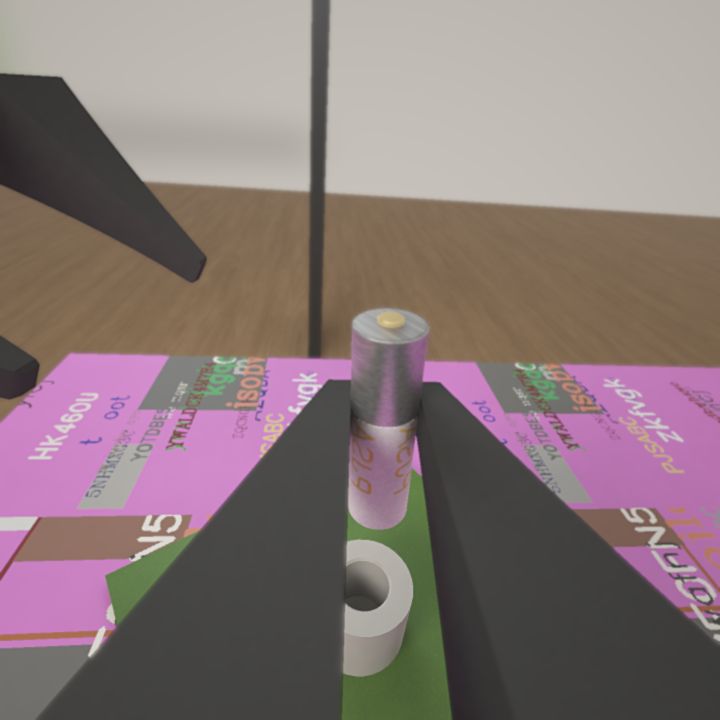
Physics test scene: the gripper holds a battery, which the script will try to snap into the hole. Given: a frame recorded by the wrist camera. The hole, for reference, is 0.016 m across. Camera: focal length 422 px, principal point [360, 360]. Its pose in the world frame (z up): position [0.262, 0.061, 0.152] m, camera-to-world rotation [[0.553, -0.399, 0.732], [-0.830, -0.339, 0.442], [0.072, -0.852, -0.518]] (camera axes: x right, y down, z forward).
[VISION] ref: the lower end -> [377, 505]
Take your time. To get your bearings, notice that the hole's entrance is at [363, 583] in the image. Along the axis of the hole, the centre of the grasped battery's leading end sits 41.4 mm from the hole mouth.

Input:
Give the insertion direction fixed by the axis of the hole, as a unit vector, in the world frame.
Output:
[0.00, 0.00, -1.00]
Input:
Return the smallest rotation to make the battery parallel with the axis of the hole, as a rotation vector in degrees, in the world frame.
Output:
[2, 1, 0]
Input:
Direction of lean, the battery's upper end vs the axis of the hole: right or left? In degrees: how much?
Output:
2° left
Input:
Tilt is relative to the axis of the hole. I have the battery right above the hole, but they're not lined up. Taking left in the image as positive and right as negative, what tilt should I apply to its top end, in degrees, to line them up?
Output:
-2°
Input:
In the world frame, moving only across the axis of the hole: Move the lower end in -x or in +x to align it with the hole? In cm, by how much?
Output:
0.40 cm +x
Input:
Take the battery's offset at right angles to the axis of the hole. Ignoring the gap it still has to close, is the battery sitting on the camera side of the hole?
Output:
Yes
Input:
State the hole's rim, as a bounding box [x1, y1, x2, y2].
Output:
[337, 559, 389, 610]
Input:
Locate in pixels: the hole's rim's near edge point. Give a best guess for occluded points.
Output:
[360, 609]
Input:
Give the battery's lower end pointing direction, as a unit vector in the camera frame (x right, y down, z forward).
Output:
[-0.03, 0.85, 0.52]
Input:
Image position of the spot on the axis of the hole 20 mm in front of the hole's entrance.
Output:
[369, 542]
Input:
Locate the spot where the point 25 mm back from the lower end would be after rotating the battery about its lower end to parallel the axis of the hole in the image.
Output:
[388, 427]
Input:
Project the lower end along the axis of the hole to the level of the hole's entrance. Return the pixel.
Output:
[364, 599]
